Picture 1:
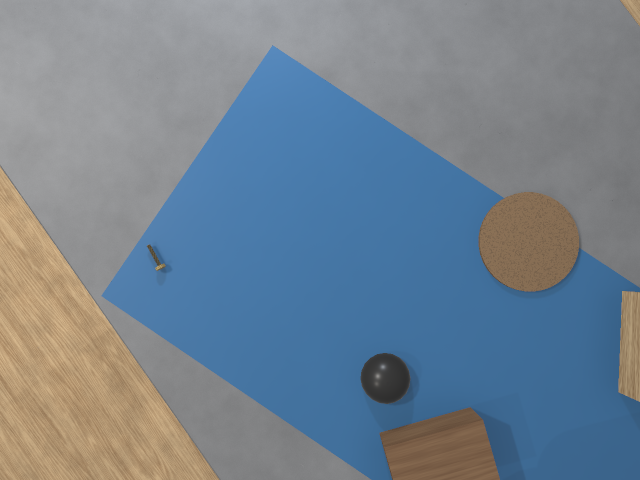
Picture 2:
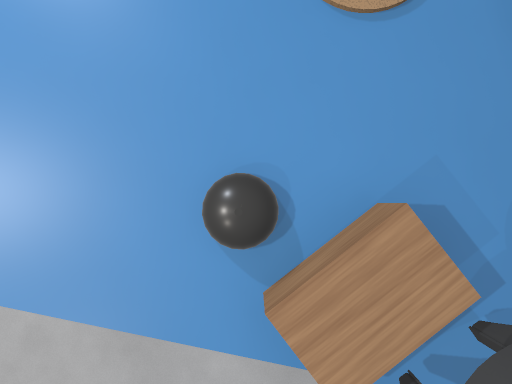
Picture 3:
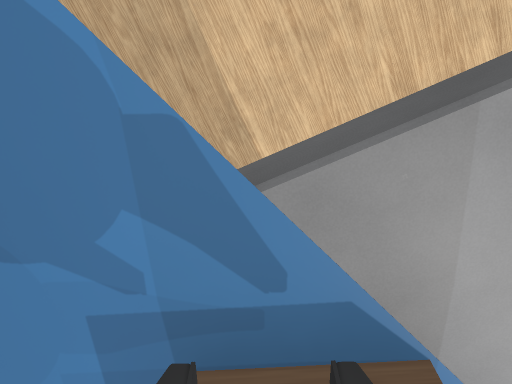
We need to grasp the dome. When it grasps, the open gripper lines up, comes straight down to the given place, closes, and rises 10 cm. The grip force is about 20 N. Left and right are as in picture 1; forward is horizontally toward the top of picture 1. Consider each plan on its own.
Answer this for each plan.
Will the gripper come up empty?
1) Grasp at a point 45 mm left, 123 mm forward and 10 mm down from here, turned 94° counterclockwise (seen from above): Yes
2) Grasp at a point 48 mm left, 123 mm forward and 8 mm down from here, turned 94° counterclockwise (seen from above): Yes
